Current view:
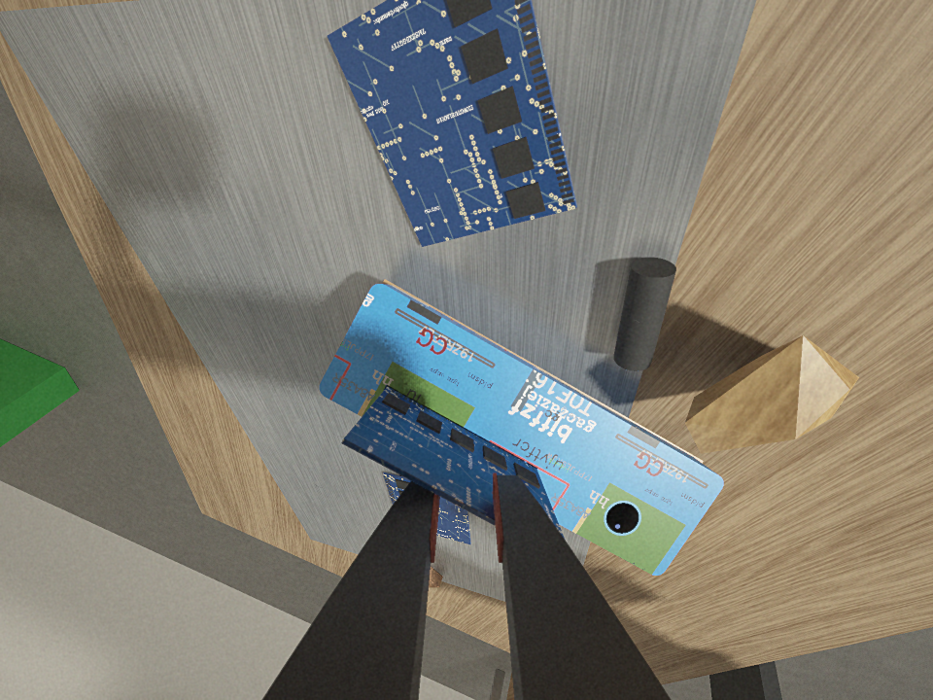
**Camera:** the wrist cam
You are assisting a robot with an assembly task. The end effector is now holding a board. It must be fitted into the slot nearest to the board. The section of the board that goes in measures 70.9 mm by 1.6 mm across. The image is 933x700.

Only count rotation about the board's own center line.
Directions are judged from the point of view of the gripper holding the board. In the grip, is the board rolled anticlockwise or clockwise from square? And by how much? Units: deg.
Clockwise, 29.8 degrees
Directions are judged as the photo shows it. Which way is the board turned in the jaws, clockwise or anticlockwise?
Clockwise
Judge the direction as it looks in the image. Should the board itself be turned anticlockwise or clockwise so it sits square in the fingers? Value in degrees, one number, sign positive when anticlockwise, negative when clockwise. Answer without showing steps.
+29.8
